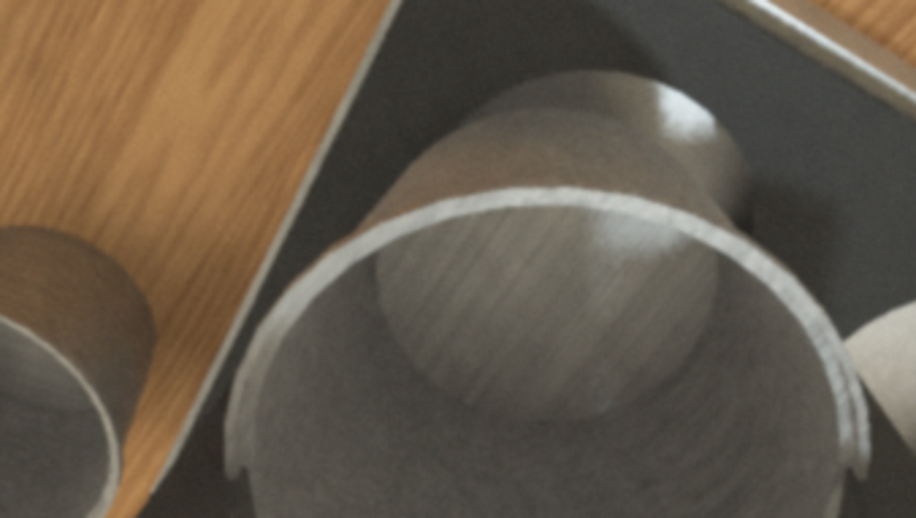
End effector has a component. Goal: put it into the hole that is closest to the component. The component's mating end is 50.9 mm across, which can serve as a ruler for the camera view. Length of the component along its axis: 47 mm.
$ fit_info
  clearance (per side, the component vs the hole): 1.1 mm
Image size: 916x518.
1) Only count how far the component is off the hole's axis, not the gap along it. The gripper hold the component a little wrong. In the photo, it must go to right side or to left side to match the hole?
Right side
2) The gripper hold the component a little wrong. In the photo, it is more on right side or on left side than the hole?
Left side
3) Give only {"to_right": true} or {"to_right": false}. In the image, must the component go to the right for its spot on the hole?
{"to_right": true}
